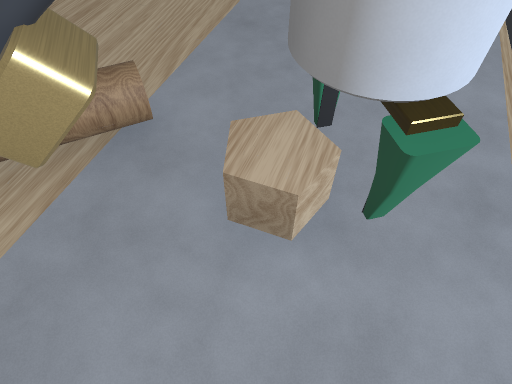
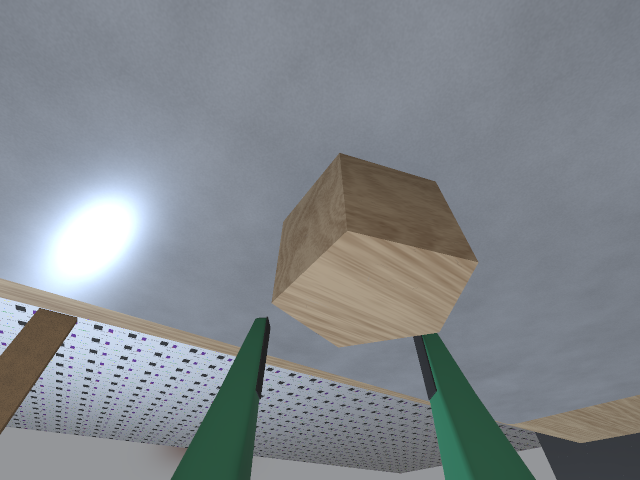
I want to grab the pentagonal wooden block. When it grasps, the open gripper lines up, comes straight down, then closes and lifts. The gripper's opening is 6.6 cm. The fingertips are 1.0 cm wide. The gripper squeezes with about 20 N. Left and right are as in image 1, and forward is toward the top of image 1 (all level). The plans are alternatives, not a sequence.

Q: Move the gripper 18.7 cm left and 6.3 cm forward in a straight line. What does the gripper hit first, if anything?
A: The pentagonal wooden block

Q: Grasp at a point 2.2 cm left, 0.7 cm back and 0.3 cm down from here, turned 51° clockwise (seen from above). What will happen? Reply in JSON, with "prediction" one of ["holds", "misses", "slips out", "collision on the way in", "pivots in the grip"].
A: {"prediction": "holds"}

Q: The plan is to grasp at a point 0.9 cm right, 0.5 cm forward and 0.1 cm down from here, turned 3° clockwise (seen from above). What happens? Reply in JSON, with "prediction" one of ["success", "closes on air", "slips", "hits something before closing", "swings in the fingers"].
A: {"prediction": "closes on air"}

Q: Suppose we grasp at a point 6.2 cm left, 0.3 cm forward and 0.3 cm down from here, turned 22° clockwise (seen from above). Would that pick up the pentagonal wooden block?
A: Yes

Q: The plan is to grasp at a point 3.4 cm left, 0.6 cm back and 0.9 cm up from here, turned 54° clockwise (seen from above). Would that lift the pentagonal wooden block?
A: Yes.

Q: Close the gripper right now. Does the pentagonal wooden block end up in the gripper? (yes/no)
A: no

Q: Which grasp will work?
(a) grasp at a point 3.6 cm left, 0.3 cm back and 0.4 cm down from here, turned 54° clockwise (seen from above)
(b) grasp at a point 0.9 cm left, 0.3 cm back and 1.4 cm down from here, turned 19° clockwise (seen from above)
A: (a)

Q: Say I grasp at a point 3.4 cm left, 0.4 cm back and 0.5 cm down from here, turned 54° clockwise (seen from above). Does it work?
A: Yes.

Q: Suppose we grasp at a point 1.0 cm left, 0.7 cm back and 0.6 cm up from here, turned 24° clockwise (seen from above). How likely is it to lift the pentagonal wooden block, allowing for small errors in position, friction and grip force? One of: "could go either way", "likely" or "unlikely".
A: unlikely

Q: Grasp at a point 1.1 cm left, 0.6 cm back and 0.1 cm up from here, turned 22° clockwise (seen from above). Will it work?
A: No
